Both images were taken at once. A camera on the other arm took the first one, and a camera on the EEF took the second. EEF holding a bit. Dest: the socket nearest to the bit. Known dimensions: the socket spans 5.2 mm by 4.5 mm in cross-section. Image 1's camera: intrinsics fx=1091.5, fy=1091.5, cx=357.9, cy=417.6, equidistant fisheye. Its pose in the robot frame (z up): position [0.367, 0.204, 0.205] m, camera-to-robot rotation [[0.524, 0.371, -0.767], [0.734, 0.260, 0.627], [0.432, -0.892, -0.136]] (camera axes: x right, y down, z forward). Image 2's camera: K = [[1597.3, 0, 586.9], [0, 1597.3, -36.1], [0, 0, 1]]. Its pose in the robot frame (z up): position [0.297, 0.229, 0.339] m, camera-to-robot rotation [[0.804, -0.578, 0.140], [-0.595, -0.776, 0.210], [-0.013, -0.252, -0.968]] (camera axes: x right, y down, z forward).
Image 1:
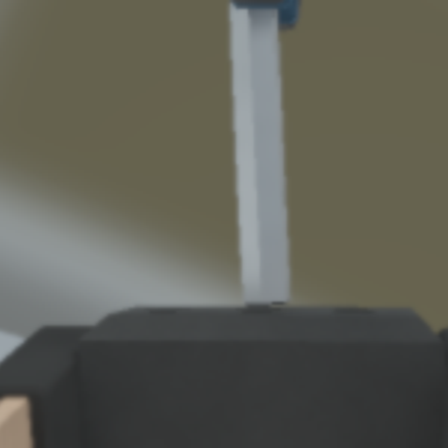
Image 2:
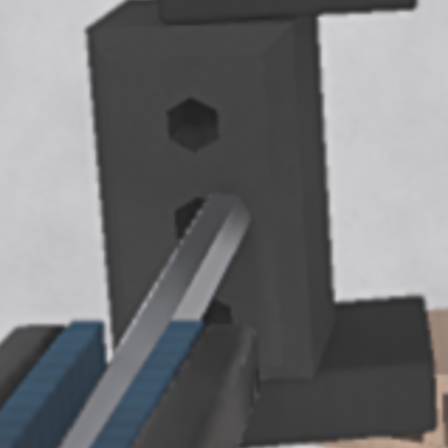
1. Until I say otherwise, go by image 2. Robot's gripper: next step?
Tilt the bit's back end 3.2° toward the top of the picture, pivoting on its tip. Roll it 21.9° clockwise, as seen from its back end. Move the bit 2.4 mm to the left and 1.1 mm toward the bottom of the picture. Then slide it straight in.
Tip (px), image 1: [267, 304]
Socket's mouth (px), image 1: [258, 310]
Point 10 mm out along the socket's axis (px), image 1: [259, 208]
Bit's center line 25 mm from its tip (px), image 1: [255, 46]
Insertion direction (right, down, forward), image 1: [-0.01, 0.99, 0.15]
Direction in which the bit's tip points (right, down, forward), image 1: [0.05, 0.99, 0.16]
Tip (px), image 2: [225, 214]
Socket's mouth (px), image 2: [200, 224]
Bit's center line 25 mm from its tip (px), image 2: [151, 346]
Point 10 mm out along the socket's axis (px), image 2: [171, 265]
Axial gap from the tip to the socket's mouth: 0.7 mm
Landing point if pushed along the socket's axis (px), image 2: [227, 212]
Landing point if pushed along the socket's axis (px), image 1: [267, 311]
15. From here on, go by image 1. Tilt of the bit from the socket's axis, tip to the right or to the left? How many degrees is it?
Right, 3.2°
